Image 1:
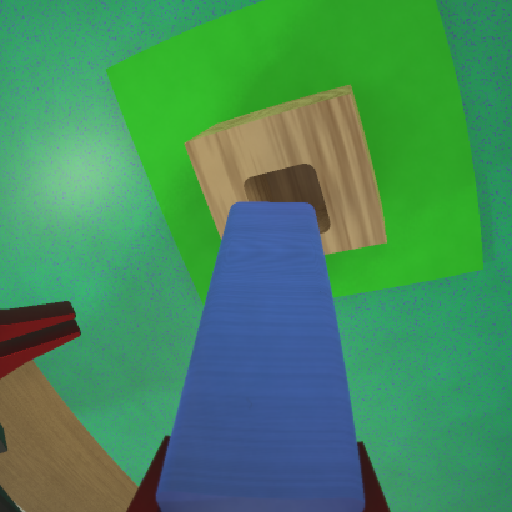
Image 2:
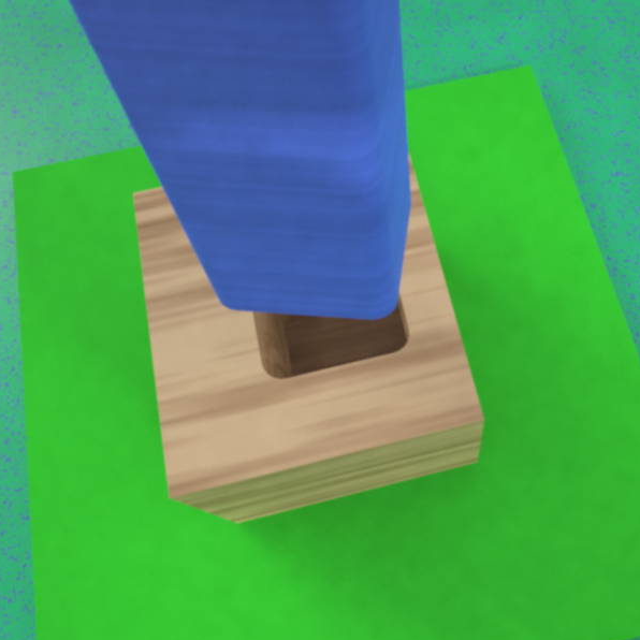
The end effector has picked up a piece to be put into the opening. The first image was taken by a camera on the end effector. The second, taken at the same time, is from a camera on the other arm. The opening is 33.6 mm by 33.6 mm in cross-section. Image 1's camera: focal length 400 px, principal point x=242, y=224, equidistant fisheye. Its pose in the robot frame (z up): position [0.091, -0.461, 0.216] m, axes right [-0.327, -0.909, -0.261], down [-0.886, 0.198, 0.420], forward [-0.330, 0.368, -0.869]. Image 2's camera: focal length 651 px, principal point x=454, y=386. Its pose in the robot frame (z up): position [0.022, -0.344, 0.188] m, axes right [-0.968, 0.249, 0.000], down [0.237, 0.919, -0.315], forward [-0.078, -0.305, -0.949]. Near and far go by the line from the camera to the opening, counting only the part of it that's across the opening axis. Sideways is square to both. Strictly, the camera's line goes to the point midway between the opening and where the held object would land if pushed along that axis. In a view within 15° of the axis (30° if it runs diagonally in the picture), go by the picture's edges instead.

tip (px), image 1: x=271, y=240
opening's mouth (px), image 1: x=287, y=205
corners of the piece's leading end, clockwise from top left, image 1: x=228, y=201, x=315, y=202, x=310, y=276, x=231, y=274
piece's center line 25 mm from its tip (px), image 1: x=270, y=275
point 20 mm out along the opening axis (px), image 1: x=279, y=224
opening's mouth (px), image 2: x=325, y=299
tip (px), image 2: x=319, y=244
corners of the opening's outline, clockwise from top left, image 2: x=242, y=252, x=381, y=221, x=413, y=348, x=265, y=383
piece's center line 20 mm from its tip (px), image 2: x=298, y=161
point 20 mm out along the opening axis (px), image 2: x=307, y=255
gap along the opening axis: 27.1 mm
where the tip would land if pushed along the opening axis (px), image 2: x=342, y=306
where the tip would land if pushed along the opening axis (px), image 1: x=283, y=213

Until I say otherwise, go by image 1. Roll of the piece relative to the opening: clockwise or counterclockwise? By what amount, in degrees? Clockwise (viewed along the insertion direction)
19 degrees clockwise

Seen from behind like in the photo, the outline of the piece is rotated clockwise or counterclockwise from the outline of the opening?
clockwise

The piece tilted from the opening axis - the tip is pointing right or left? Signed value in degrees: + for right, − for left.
-10

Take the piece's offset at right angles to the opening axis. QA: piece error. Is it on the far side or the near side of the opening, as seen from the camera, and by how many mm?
Far side, 4.3 mm

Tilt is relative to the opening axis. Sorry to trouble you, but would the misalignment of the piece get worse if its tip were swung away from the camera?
Yes

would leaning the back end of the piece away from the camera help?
yes

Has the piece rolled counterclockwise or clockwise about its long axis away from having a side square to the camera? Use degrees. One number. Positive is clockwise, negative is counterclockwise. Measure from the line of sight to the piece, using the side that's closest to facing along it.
-1
